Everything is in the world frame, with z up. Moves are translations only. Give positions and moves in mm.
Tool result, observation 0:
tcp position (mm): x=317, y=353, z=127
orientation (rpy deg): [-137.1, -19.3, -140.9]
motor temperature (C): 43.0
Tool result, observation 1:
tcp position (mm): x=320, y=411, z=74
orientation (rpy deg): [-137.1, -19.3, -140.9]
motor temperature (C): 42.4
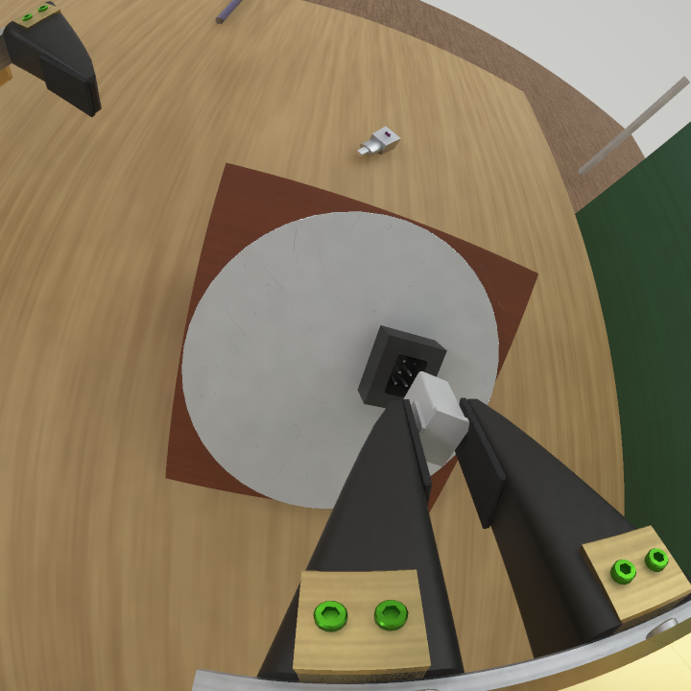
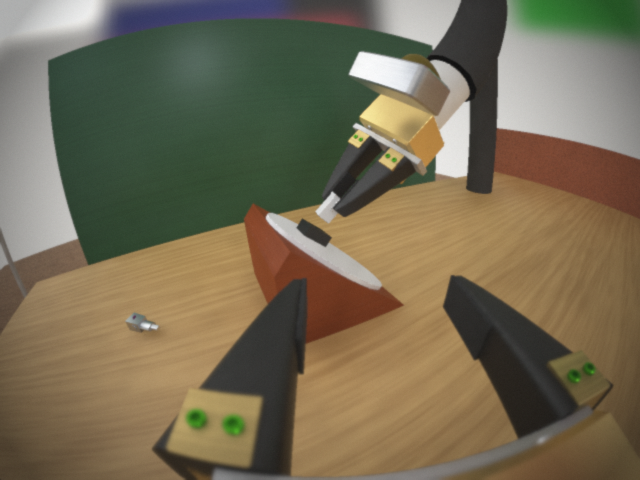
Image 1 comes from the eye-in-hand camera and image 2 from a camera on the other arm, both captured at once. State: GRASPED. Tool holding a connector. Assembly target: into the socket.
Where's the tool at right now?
x=320, y=411, z=74
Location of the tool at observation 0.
x=317, y=353, z=127
